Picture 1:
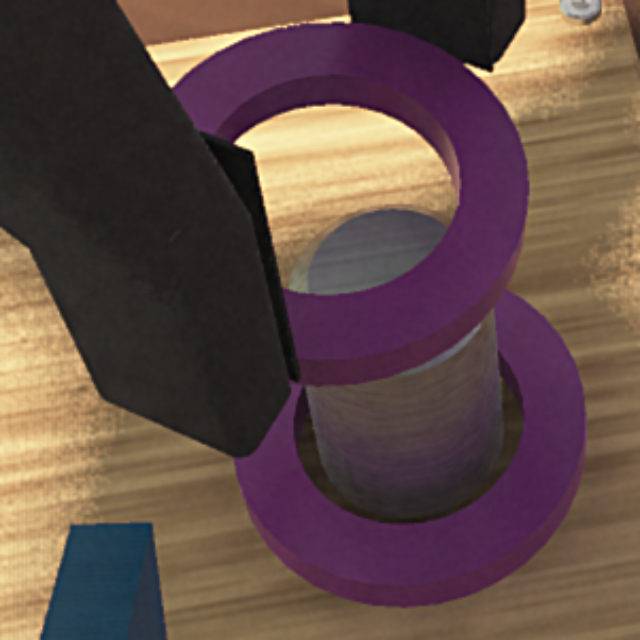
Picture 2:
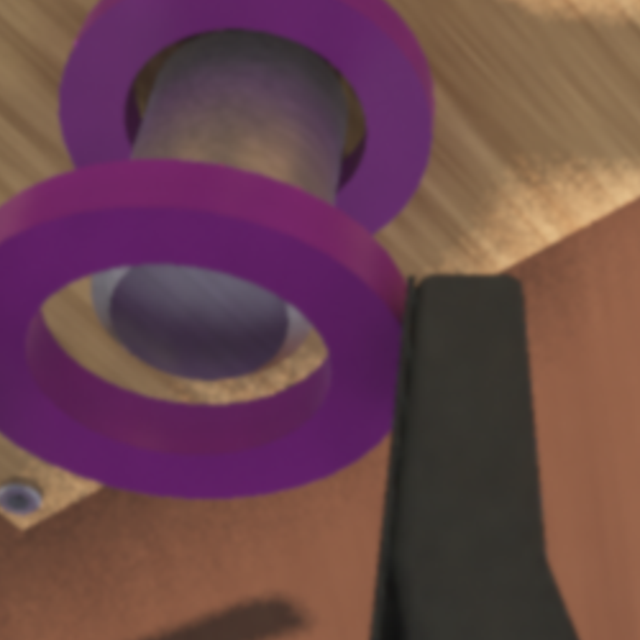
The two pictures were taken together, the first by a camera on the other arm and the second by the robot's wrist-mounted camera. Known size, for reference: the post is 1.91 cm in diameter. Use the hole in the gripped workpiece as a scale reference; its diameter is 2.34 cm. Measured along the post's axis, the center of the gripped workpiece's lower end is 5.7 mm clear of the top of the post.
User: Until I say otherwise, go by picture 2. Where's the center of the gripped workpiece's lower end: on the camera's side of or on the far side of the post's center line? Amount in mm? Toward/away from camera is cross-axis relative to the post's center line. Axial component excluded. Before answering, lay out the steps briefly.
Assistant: Picture 2: leading end at (190, 313), post at (199, 317)
Picture 1: leading end at (330, 209), post at (388, 275)
Let g be the gap along the axis, d the offset away from picture 2's camera, and s the offset to the right in picture 2
s ≈ -0.8 mm
In picture 2 it looks -0.1 mm out along the axis: 0.72 g + 0.7 d = -0.1
In picture 1 it looks 6.7 mm out along the axis: 0.56 g - 0.65 d + 0.51 s = 6.7
Solving: g = 5.7 mm, d = -6.0 mm
Answer: Camera's side, 6.0 mm
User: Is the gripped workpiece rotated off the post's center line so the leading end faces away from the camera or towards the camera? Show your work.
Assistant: If it were straight, the gripped workpiece would be seen about 46° from end-on
It's seen about 52° from end-on
Its tail end leans 52 - 46 = 6° away from the camera, so its leading end points towards the camera
Answer: Towards
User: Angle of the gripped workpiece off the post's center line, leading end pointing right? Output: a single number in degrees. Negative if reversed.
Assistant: -2
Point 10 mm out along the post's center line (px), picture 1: (379, 212)
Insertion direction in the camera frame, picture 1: [0.03, 0.70, 0.72]
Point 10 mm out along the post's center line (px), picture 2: (177, 408)
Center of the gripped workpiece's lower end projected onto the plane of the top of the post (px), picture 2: (202, 263)
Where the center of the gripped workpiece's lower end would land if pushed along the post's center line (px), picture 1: (336, 245)
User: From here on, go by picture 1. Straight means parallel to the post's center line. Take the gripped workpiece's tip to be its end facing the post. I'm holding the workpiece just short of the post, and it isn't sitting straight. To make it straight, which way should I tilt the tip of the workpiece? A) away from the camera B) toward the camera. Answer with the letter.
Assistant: B
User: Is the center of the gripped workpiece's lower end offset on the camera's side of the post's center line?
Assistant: No
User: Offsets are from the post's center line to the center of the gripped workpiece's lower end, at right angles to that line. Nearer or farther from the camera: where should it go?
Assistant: nearer
